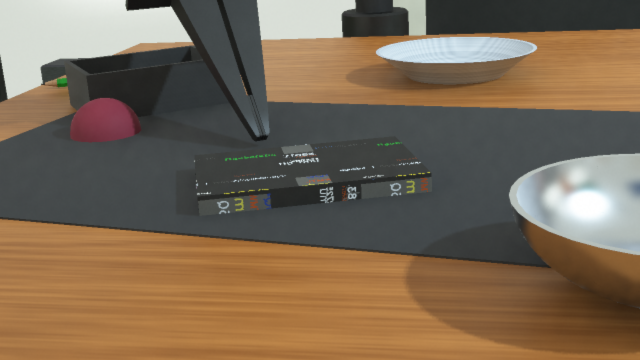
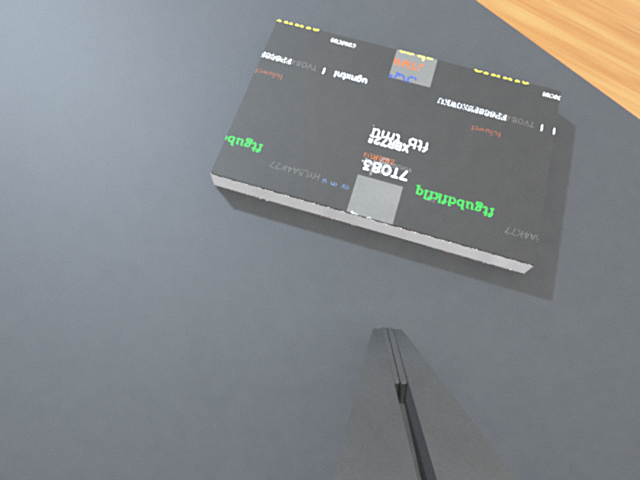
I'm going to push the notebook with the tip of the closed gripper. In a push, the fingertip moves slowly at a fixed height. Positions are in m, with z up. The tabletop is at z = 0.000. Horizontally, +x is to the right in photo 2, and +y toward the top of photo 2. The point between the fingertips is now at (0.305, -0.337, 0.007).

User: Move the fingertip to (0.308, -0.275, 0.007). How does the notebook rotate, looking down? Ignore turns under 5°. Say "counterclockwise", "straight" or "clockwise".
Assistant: straight
